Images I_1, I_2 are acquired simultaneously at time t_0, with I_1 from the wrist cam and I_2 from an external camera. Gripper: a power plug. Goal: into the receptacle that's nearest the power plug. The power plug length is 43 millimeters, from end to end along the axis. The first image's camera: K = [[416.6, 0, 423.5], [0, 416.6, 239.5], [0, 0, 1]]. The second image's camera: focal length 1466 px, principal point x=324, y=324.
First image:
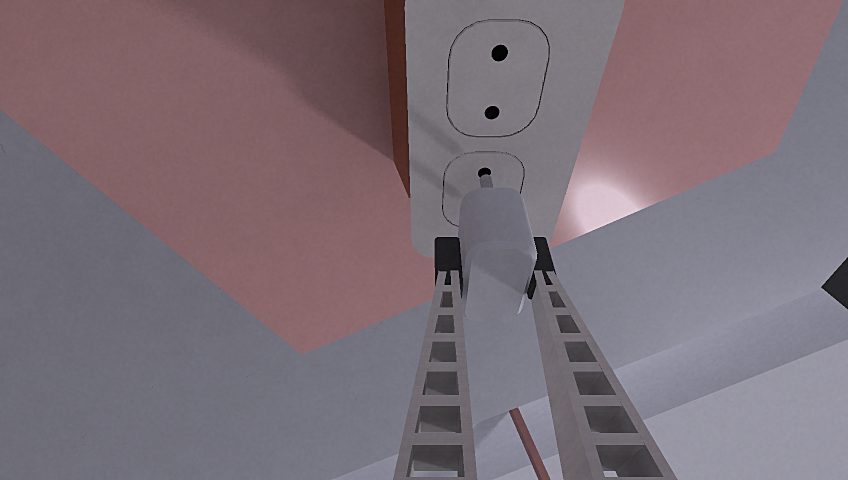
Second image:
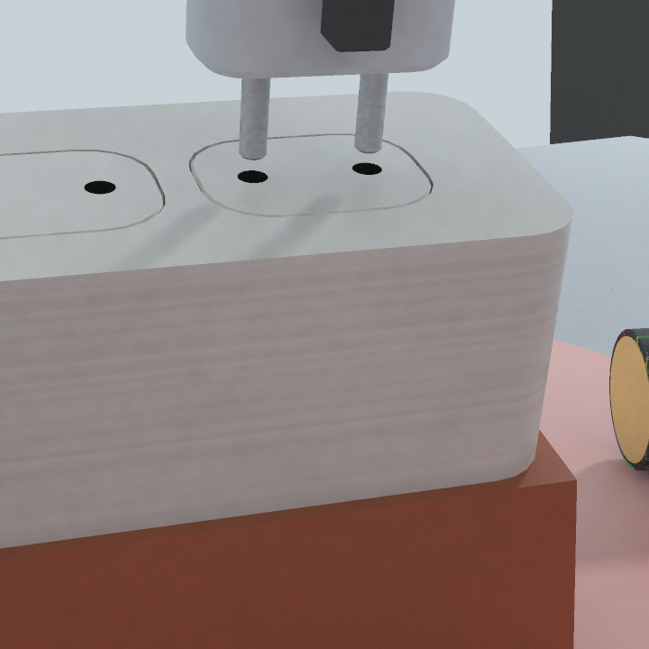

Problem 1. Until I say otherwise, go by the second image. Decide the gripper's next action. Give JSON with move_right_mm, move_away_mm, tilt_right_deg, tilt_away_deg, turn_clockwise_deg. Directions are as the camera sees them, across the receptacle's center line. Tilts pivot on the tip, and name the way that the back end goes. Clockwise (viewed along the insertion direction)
{"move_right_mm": 0.1, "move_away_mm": 0.0, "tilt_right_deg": -1, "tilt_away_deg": 0, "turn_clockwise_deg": 0}
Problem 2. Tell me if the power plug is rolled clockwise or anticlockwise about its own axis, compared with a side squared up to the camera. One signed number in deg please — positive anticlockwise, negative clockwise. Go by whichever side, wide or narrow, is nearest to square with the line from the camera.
17.9
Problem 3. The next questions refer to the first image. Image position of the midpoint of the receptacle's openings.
x=481, y=193
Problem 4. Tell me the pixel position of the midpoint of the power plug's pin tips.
x=482, y=198
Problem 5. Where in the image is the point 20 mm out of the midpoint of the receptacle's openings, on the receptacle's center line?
x=487, y=229
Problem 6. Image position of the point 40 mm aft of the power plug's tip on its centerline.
x=495, y=282
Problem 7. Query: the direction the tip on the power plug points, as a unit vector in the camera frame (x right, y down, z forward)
[0.00, -0.72, 0.69]
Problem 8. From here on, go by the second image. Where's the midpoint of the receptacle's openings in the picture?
x=310, y=172
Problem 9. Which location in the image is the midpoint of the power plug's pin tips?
x=310, y=152
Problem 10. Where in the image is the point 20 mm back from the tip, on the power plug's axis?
x=319, y=30
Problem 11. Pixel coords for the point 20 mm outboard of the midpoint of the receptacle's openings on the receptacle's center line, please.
x=317, y=52
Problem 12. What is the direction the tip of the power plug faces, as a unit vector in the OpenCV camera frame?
[-0.07, 0.87, 0.50]
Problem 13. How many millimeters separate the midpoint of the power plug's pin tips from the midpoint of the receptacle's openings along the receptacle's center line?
3.5 mm
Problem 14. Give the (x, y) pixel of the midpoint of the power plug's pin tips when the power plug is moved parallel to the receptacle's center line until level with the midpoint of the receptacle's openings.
x=309, y=172
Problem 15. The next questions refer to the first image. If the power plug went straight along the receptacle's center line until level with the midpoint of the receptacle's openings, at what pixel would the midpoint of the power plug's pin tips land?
x=481, y=192
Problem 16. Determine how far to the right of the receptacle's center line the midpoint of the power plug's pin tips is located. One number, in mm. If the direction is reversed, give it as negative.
0.0
